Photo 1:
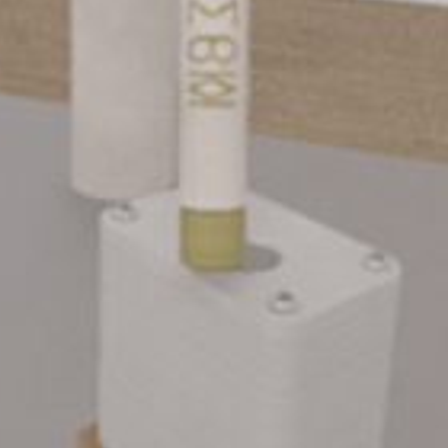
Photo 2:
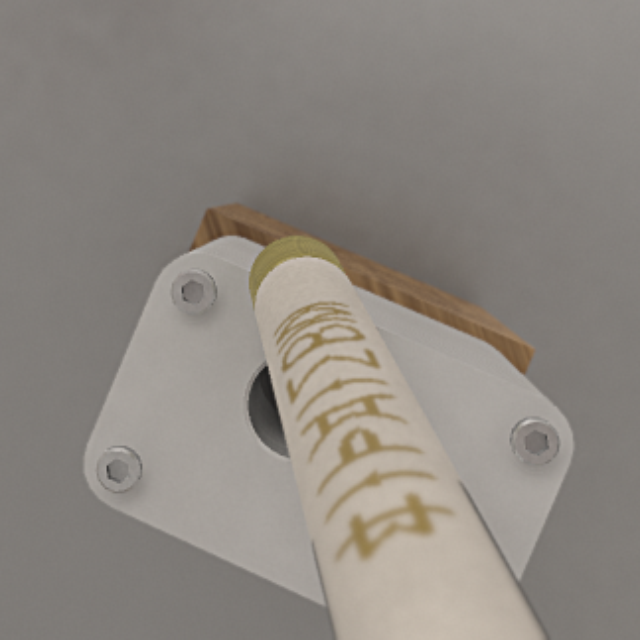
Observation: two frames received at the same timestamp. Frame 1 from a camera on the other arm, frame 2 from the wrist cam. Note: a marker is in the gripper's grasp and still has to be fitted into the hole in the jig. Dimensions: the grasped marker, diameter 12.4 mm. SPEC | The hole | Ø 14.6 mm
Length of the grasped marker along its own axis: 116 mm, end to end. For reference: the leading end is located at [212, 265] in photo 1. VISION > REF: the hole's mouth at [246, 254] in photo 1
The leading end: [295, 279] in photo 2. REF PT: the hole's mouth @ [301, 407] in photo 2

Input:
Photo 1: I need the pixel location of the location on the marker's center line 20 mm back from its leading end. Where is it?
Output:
[213, 158]
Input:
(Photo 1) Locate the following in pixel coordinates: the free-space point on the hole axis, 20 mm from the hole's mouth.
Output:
[251, 163]
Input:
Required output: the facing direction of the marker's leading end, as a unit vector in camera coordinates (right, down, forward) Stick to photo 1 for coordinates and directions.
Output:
[-0.01, 1.00, 0.05]
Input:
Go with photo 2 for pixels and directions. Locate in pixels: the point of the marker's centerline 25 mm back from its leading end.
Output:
[320, 342]
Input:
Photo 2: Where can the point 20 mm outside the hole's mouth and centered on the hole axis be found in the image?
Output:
[297, 438]
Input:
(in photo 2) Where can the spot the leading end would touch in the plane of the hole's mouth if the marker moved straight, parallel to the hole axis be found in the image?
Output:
[296, 276]
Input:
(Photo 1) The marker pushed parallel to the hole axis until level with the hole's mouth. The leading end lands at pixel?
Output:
[210, 293]
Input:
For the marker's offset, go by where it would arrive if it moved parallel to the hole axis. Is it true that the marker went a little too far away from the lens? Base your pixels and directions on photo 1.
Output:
No
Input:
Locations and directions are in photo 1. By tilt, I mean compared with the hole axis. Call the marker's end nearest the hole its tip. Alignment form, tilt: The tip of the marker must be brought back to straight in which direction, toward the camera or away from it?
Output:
The tip must be brought back 14° away from the camera.
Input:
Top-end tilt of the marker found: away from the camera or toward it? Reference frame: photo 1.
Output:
The top end is tilted 14° away from the camera.
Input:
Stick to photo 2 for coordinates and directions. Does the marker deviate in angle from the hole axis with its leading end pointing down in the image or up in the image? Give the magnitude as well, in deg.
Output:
11 degrees up
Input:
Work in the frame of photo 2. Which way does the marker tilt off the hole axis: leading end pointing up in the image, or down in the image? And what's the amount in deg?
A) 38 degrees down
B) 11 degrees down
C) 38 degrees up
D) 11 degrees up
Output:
D
